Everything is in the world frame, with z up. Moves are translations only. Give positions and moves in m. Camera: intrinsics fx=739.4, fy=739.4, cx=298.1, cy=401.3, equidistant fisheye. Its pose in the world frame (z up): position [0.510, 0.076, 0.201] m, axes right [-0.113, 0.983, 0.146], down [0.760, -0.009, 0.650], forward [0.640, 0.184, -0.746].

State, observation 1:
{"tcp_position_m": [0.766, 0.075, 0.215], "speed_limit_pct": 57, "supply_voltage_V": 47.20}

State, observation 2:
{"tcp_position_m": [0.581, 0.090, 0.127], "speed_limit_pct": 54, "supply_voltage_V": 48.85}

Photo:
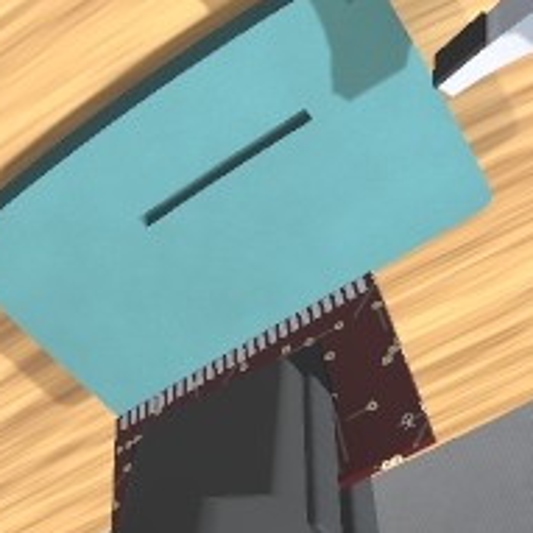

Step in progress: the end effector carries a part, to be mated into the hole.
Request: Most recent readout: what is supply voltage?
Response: 48.85 V
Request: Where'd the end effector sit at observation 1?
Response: [0.766, 0.075, 0.215]
